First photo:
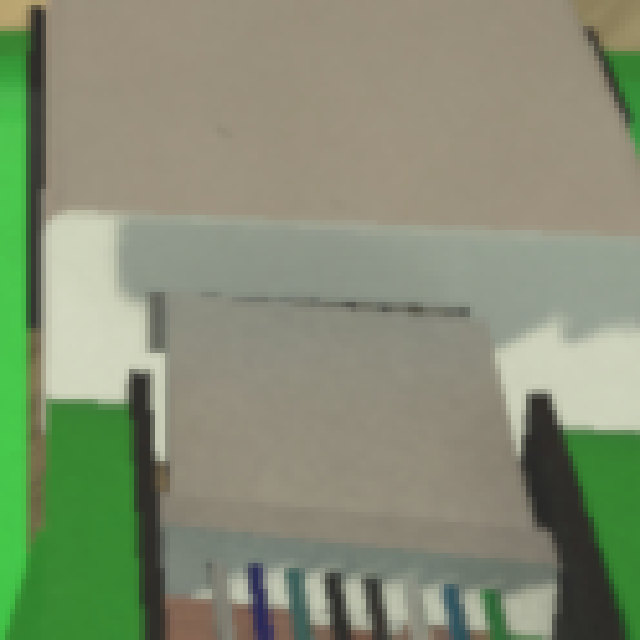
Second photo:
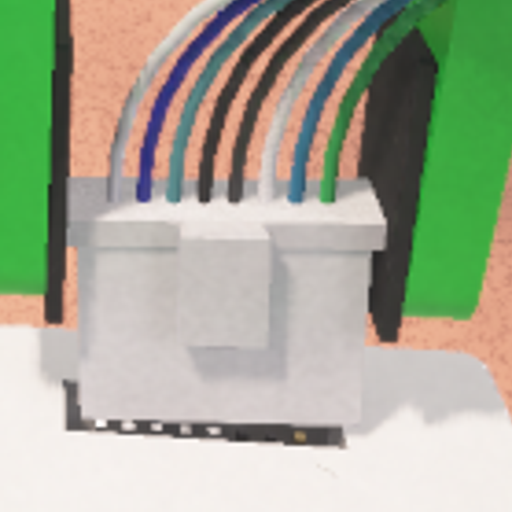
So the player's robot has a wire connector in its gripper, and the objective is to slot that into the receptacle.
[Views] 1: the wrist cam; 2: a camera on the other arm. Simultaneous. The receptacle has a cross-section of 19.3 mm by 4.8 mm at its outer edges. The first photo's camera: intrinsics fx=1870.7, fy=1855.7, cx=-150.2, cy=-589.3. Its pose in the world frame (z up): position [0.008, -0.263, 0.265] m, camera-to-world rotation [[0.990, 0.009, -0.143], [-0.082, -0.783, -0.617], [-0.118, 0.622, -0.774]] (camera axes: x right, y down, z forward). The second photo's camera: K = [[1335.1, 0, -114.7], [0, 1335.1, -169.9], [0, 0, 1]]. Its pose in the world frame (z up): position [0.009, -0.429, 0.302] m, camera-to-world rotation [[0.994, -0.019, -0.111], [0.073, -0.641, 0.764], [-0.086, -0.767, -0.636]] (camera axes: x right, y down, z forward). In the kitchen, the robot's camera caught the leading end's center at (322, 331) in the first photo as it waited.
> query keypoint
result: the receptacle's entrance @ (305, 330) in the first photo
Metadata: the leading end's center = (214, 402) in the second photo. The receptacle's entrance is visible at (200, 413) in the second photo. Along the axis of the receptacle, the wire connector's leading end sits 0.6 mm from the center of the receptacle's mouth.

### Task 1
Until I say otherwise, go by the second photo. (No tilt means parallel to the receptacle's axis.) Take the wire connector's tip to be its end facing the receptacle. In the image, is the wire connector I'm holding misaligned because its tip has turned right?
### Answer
Yes

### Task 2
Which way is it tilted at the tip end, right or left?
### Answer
right

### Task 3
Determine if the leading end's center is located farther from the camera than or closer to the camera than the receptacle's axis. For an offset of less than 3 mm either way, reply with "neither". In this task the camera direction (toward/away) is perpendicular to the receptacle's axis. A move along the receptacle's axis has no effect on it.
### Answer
neither

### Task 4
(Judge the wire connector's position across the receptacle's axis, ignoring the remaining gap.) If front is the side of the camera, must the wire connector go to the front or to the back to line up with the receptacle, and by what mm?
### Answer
To the front, 1 mm.

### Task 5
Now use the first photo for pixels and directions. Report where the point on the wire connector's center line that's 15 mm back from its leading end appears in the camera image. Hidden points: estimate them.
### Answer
(348, 547)

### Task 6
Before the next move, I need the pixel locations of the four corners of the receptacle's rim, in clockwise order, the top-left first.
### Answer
(147, 292), (469, 308), (463, 369), (145, 352)

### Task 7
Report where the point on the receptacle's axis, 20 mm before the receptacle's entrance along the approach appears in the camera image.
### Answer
(355, 635)

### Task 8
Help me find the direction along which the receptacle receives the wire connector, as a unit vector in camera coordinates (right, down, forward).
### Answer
[0.10, -0.33, 0.94]

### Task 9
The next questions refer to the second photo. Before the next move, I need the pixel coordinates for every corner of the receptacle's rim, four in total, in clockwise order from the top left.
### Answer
(63, 380), (333, 396), (348, 449), (64, 430)

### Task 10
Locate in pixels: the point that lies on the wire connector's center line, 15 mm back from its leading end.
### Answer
(218, 224)

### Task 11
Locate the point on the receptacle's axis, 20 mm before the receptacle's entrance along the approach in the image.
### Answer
(220, 175)

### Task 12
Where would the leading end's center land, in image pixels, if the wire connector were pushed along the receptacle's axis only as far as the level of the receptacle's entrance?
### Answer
(213, 408)

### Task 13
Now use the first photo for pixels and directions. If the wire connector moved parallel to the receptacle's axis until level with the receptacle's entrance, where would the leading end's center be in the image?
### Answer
(321, 324)
